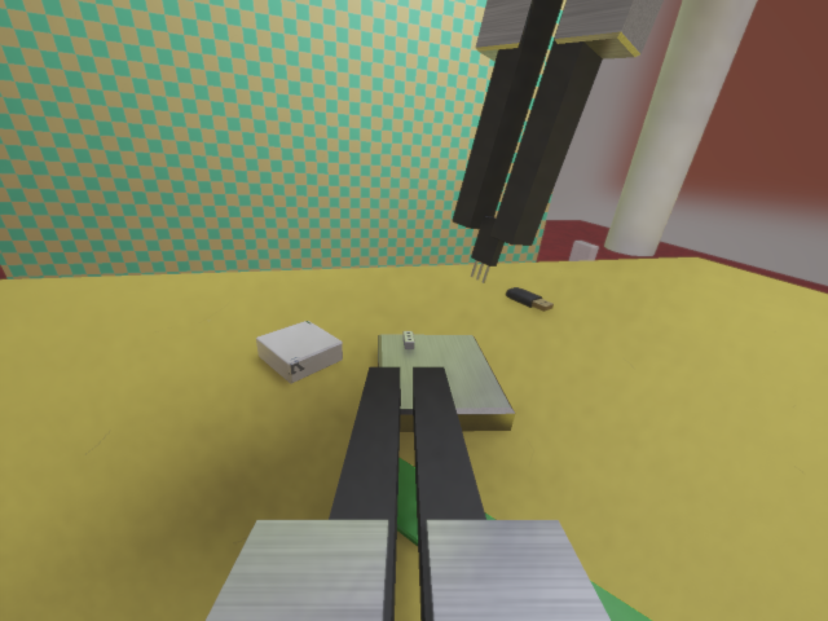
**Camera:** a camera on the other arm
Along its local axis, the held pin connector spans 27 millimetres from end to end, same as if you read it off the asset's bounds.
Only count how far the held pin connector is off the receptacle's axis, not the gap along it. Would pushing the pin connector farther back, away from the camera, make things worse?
No

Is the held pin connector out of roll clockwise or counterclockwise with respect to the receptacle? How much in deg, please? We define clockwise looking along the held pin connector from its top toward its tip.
Hard to tell from this view: somewhere between 10° counterclockwise and 44° counterclockwise. A closer look or another angle would help.

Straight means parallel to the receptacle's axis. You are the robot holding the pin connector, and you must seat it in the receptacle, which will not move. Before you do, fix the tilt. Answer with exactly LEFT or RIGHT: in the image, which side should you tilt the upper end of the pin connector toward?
LEFT

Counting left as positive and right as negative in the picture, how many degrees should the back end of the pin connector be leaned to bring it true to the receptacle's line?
8°

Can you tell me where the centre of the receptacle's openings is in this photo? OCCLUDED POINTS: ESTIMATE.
(409, 336)

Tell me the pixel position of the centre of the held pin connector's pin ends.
(477, 279)

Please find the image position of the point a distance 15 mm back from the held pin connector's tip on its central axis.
(487, 247)

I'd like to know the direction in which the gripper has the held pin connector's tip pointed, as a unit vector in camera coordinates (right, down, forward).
[-0.22, 0.89, 0.41]

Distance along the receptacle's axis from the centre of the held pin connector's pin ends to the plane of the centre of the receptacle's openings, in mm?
42.2 mm

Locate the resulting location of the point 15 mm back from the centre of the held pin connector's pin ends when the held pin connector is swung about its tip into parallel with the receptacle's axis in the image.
(482, 247)

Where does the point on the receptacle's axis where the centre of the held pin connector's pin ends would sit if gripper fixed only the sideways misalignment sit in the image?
(414, 263)

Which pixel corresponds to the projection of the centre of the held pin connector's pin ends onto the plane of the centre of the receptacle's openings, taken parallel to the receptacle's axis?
(464, 358)

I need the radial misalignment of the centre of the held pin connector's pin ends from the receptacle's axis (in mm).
34.2 mm
